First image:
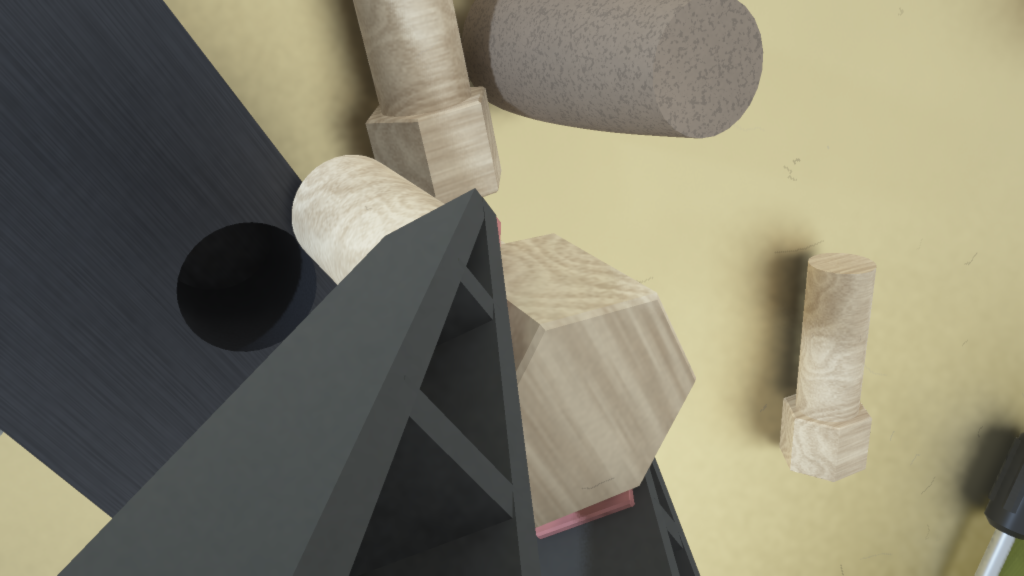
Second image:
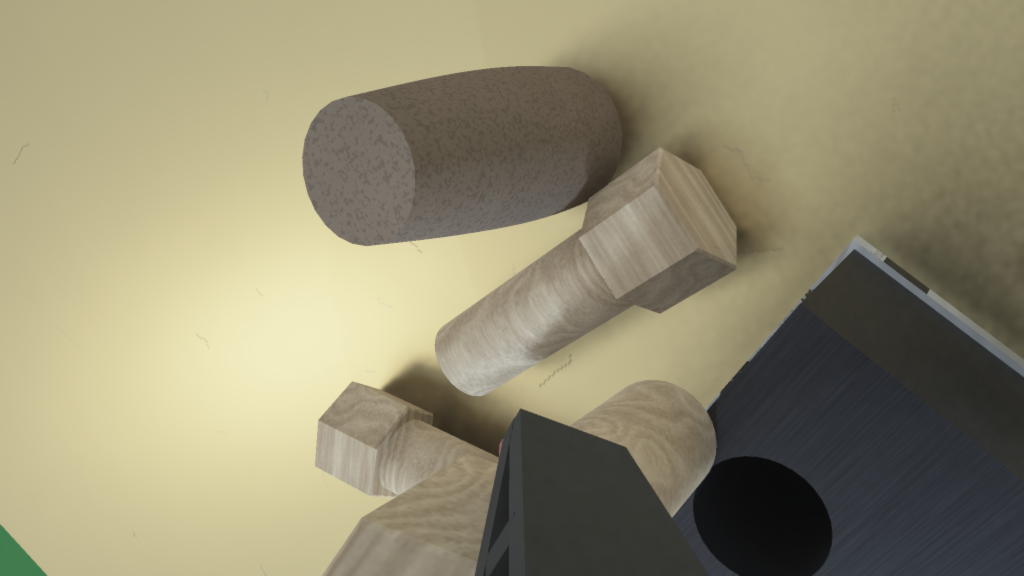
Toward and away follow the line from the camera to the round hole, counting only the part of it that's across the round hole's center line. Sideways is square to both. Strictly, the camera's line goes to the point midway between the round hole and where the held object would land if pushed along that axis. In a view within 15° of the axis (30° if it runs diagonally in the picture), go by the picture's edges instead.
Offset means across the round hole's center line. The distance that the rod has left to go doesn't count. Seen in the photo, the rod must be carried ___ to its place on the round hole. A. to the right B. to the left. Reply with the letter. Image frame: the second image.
A
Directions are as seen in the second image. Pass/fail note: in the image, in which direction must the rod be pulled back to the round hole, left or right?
Right
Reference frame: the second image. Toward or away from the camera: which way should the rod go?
Away from the camera
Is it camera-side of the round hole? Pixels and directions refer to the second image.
Yes.
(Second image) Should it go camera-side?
No.
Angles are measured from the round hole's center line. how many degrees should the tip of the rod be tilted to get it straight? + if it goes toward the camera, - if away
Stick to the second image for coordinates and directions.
+6°
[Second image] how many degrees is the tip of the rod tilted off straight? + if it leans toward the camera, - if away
-6°
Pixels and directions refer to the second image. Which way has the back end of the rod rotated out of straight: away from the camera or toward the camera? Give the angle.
Toward the camera, 6°
